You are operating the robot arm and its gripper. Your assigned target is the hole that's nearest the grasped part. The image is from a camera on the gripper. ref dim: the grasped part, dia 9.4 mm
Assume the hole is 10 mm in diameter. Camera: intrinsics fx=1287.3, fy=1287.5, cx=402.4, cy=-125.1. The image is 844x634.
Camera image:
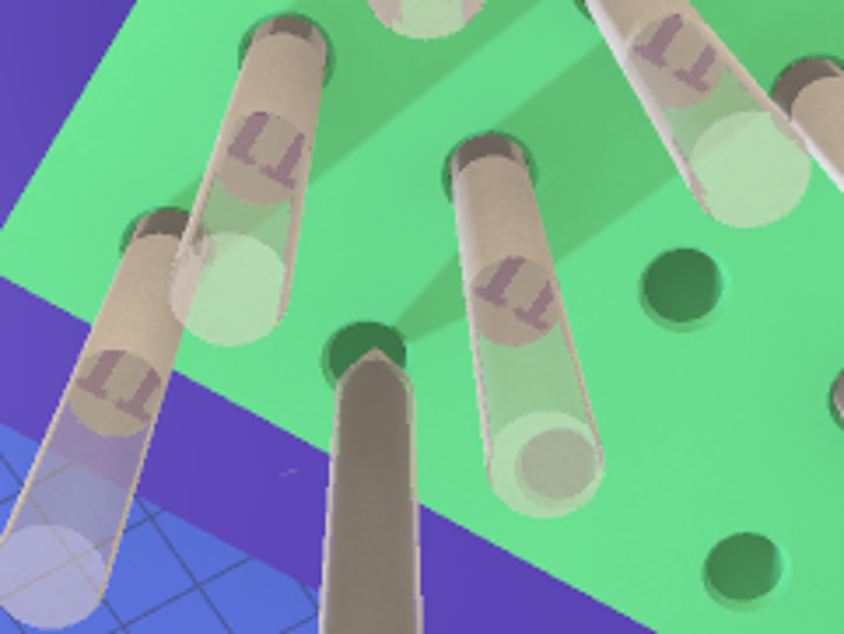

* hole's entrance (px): (367, 361)
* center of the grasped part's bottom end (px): (375, 357)
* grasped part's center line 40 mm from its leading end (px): (371, 586)
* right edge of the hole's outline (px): (406, 362)
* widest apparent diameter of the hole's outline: 79 px
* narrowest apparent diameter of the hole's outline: 72 px
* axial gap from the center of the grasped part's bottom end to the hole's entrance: 1.1 mm
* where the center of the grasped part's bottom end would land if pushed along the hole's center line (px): (375, 353)

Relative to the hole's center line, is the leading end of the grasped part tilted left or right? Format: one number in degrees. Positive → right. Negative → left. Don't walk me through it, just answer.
0

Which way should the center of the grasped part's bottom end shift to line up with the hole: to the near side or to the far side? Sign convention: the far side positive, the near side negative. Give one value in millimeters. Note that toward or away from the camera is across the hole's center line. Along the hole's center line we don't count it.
1.2
